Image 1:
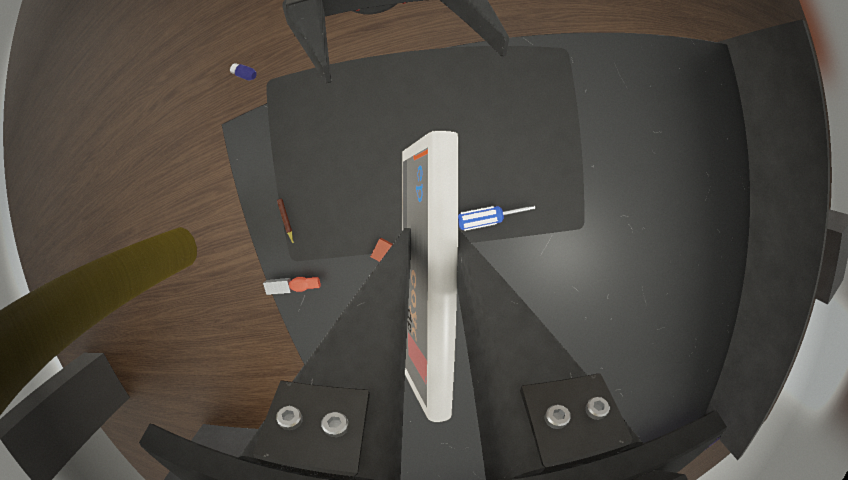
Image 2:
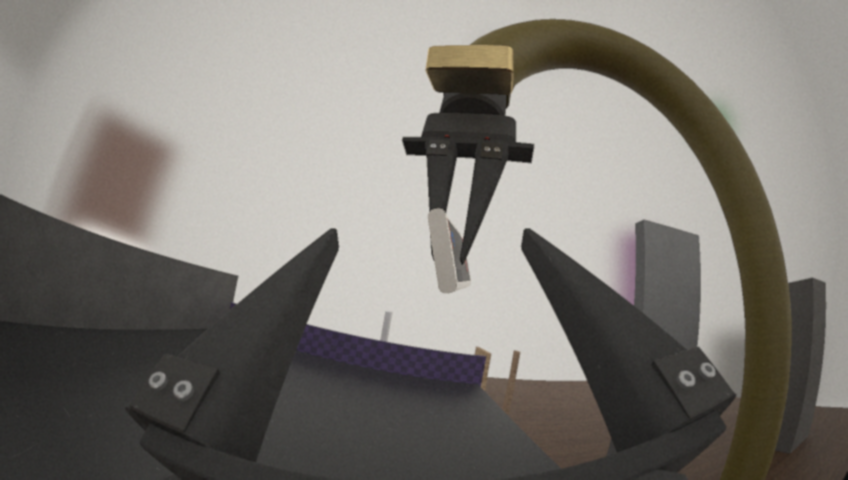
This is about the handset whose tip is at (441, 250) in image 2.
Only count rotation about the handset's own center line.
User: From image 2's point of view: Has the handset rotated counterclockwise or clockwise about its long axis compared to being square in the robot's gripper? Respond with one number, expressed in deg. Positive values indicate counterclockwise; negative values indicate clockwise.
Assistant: +16.6
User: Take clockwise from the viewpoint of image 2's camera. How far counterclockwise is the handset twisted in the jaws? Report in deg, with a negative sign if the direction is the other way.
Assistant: +16.6
